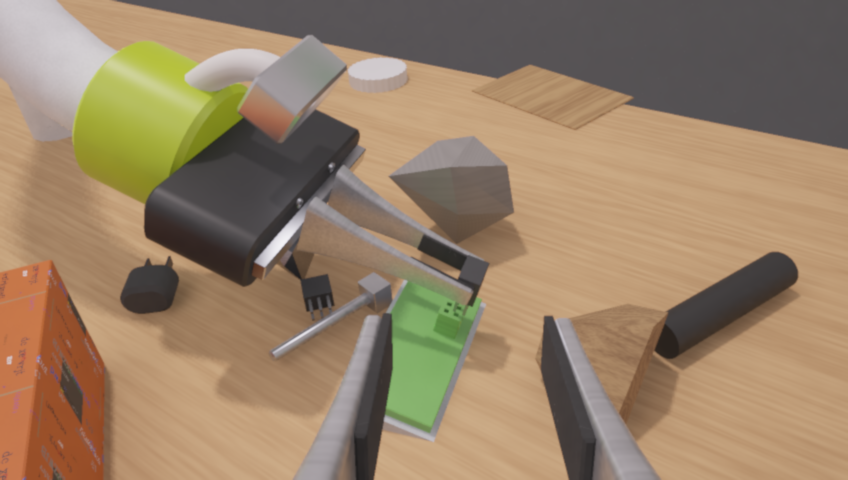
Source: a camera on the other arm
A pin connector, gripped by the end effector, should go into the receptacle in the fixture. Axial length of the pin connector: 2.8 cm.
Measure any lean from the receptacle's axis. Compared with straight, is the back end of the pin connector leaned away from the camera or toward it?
Toward the camera
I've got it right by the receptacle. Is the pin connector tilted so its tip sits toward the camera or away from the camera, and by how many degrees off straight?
Tip away from the camera, 4°
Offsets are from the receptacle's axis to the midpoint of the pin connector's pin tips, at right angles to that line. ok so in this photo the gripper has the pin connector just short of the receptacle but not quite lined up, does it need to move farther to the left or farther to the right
farther to the left
